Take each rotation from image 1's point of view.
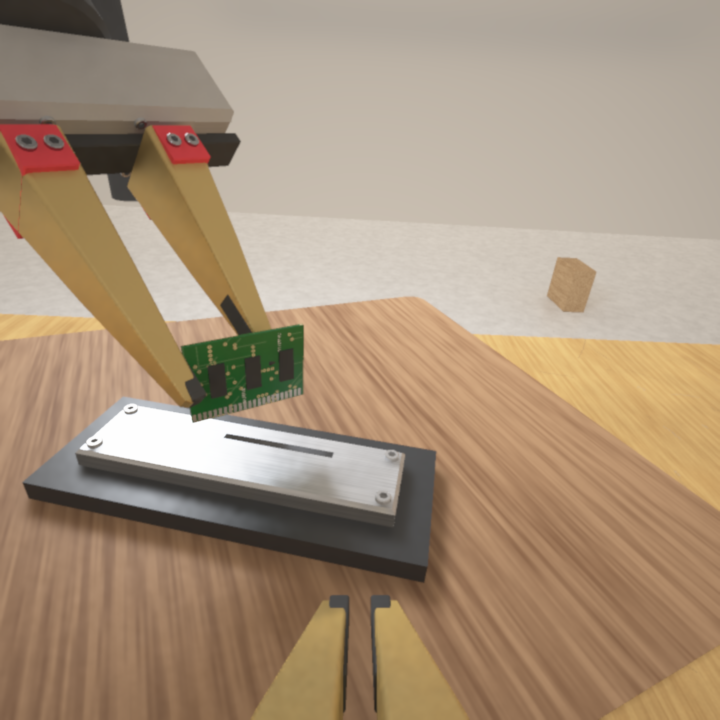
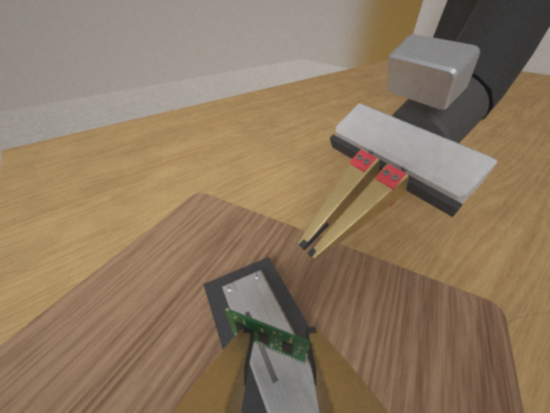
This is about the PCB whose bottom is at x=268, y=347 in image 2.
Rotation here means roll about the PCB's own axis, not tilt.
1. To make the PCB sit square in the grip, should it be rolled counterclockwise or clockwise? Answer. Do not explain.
counterclockwise
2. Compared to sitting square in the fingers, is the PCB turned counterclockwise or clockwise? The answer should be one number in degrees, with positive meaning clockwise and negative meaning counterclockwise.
+21
